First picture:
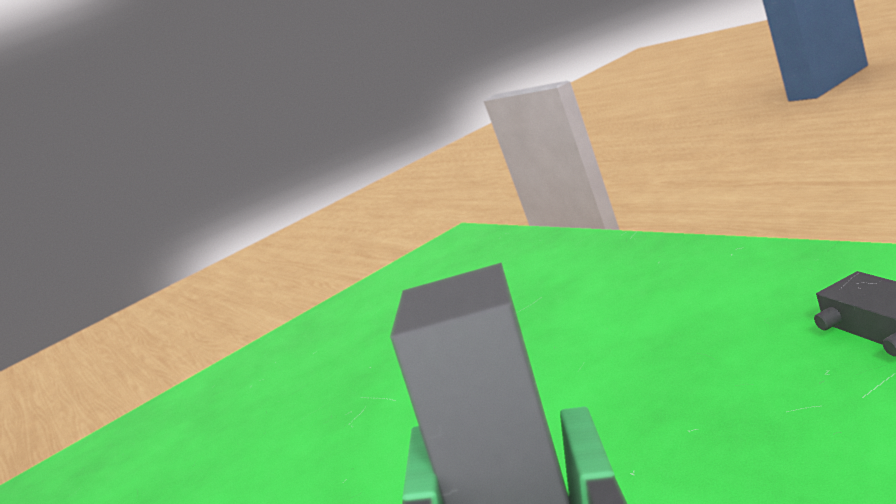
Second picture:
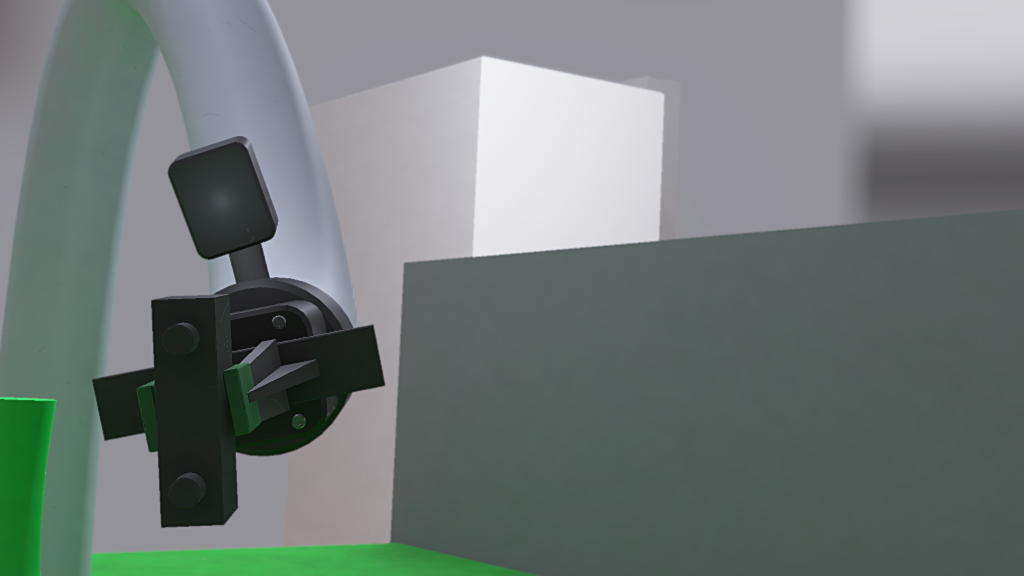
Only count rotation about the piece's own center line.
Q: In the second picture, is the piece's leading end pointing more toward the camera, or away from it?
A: toward
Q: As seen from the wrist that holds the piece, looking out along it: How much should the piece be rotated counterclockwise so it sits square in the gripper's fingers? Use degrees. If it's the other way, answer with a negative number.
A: -9
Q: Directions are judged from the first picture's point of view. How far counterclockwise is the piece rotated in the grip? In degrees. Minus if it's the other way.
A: 9
